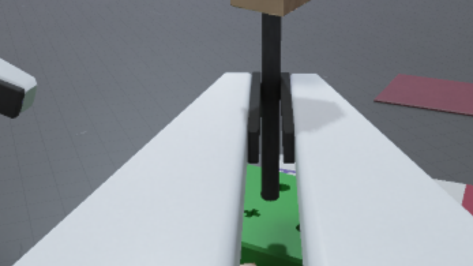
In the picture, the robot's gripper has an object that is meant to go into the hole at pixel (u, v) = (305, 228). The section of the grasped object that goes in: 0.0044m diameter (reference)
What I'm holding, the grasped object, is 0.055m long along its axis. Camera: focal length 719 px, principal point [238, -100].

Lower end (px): [270, 196]
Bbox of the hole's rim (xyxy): [295, 223, 315, 233]
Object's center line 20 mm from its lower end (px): [270, 117]
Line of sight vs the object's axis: 57.7 degrees
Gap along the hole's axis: 7.7 mm
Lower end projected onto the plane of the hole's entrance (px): [270, 227]

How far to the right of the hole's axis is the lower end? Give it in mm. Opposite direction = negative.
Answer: -8.3

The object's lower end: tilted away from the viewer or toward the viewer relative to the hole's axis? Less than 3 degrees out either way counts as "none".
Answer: Away
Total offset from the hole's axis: 8.3 mm
